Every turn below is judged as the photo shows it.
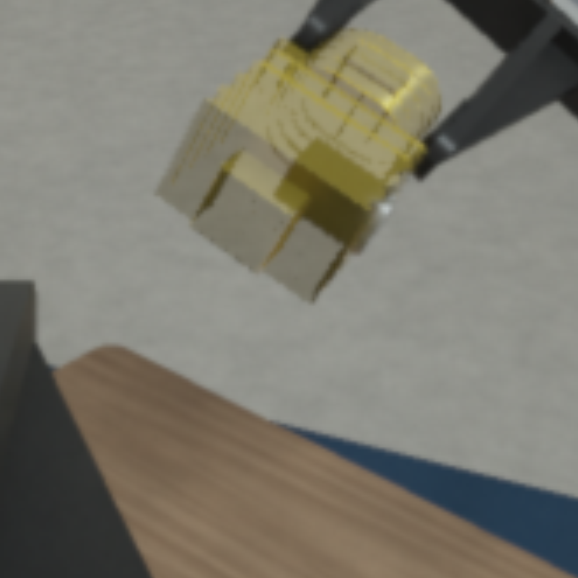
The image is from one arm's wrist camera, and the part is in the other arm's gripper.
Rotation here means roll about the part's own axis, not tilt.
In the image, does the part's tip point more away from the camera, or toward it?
Toward
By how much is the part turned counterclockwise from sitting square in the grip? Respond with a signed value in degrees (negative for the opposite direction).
11
